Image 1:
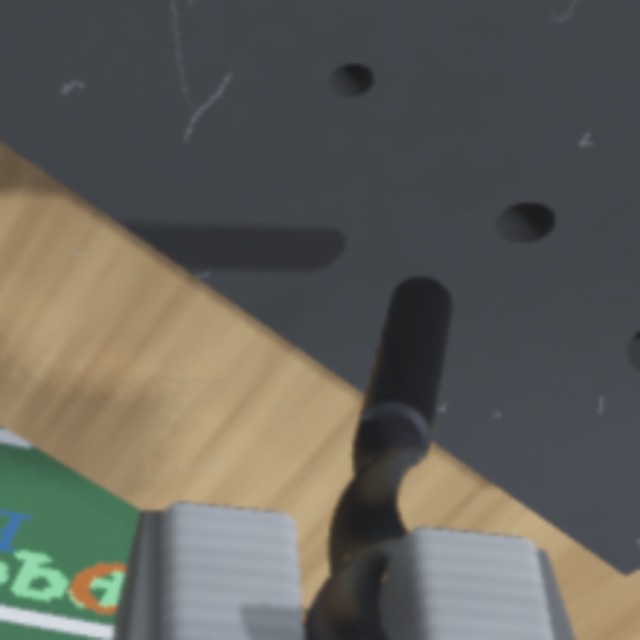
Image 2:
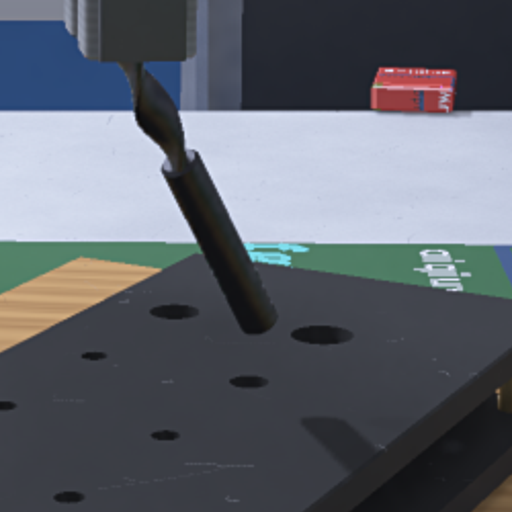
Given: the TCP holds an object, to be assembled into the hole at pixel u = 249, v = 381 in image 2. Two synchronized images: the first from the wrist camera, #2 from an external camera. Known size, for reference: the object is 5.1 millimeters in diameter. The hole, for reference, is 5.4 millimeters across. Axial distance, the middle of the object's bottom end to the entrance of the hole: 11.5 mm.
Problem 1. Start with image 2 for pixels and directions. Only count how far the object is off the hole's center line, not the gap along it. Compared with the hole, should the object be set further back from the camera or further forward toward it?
Further back

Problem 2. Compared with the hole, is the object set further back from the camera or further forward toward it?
Further forward

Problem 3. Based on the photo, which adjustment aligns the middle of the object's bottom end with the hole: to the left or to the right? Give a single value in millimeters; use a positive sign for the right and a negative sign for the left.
-1.4

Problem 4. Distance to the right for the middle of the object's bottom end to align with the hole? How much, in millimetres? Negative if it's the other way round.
-1.4

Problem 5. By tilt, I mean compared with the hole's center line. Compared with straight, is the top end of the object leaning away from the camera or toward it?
Toward

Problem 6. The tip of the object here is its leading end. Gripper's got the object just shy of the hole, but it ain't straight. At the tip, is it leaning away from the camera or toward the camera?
Away
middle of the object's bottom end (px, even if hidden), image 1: (422, 303)
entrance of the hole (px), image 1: (525, 223)
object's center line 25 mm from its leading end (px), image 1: (395, 424)
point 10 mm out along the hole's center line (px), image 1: (544, 308)
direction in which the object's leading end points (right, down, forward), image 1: [0.27, -0.23, 0.94]
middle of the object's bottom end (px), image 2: (260, 323)
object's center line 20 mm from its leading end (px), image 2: (202, 207)
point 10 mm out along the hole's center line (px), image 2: (250, 310)
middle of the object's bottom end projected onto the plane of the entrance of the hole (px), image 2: (259, 408)
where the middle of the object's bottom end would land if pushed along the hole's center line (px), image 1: (406, 204)
